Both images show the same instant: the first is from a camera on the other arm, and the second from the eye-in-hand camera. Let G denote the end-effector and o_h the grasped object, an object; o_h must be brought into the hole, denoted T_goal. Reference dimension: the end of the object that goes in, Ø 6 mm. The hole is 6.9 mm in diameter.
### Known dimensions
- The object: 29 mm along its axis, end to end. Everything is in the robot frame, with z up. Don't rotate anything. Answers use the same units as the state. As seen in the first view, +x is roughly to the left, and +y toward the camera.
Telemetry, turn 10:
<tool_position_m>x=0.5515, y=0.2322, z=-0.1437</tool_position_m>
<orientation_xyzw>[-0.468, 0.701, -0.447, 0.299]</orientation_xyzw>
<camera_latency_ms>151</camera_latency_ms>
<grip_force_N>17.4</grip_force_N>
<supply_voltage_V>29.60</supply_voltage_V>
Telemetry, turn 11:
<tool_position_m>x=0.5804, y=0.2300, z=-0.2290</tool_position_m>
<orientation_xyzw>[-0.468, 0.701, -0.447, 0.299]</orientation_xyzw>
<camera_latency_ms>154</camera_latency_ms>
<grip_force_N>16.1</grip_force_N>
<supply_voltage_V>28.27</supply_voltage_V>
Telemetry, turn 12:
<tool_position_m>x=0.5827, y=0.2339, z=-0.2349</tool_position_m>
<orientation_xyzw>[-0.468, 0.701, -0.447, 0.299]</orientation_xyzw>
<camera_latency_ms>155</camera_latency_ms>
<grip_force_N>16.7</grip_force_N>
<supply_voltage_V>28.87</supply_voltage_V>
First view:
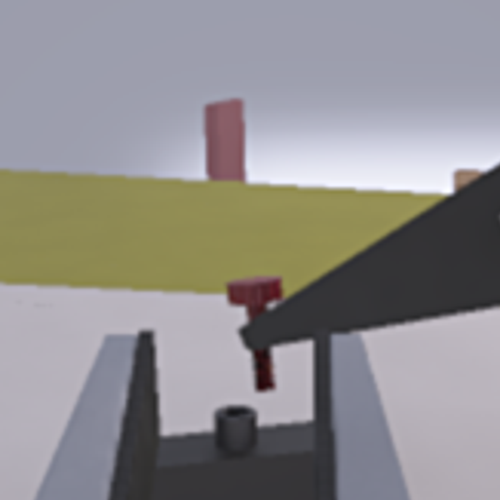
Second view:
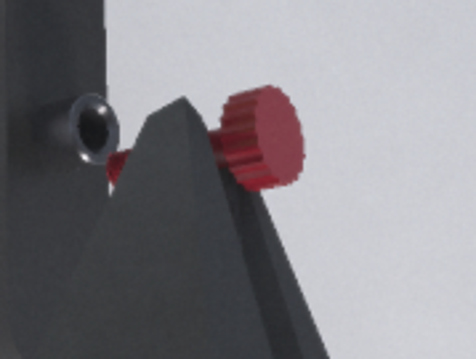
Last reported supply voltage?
28.87 V
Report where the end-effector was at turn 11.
x=0.5804, y=0.2300, z=-0.2290
